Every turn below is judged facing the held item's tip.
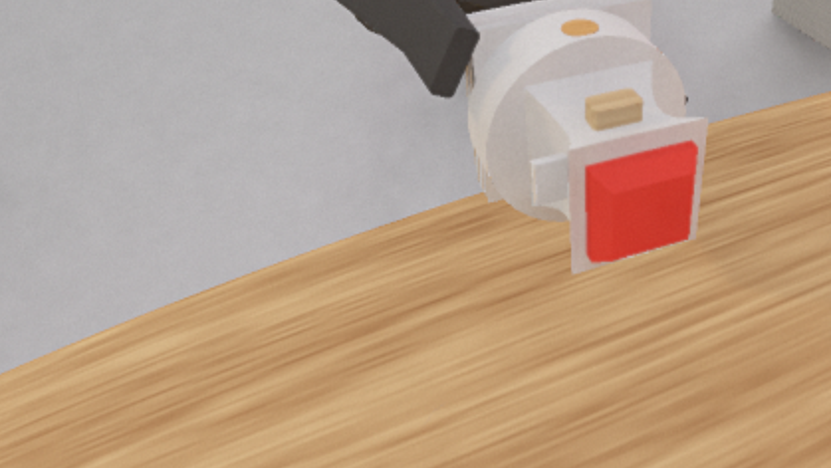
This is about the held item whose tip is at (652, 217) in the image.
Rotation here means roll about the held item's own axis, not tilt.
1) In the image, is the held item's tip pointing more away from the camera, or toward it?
toward
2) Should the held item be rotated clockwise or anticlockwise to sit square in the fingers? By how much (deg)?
clockwise, 29°
